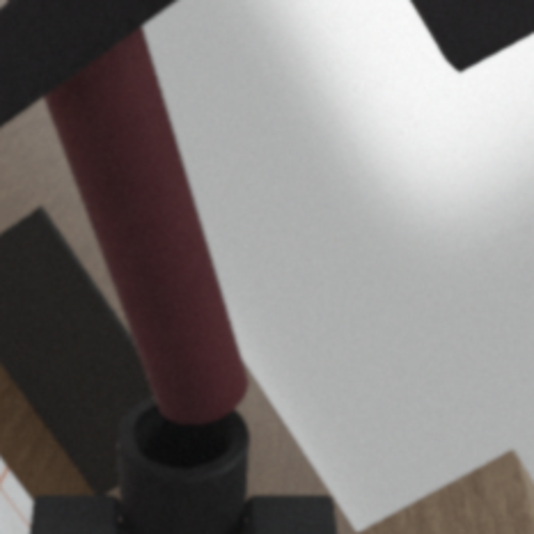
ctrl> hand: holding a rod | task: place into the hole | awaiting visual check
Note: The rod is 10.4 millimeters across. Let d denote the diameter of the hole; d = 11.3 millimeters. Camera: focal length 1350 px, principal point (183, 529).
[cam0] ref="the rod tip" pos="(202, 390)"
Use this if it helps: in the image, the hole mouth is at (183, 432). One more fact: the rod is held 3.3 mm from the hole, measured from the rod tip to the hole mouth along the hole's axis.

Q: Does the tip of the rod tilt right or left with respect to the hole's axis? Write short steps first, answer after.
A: Tip at (202, 390)
30 mm back along its center line: (125, 161)
If it were straight, that would be at (205, 149)
The difference has a component of 80.2 px left
At about 10.6 px/mm, that's 80.2 / 10.6 = 7.6 mm
Its tail end leans asin(7.6 / 30) = 15° that way, so its tip points right
So: right
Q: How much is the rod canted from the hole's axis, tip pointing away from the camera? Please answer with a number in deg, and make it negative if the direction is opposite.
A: 1
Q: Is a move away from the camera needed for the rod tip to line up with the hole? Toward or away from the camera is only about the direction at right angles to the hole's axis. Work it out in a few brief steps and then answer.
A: Tip at (202, 390), hole at (183, 432)
Gap along the axis ≈ 3.3 mm
Pushed straight in, it lands at (202, 413)
Its miss has a component of 19.7 px away from the camera
Scale that way ≈ 6.08 px/mm
Offset = 19.7 / 6.08 = 3.2 mm
So: no
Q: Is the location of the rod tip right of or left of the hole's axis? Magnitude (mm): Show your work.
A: Tip at (202, 390), hole at (183, 432)
Gap along the axis ≈ 3.3 mm
Pushed straight in, it lands at (202, 413)
Its miss has a component of 18.9 px right
Scale that way ≈ 8.97 px/mm
Offset = 18.9 / 8.97 = 2.1 mm
So: right, 2.1 mm
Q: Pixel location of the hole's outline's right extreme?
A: (234, 433)
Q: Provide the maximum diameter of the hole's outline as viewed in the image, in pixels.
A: 101 px
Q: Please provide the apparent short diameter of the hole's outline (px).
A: 69 px
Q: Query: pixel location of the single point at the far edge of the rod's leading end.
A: (202, 359)
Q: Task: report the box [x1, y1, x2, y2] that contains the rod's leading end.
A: [157, 358, 248, 424]
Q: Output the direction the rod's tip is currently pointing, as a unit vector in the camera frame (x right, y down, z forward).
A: [0.25, 0.65, 0.72]
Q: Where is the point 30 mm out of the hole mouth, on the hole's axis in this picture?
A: (183, 199)
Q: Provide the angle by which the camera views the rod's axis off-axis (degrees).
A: 49°
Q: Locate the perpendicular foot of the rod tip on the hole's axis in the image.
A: (183, 410)
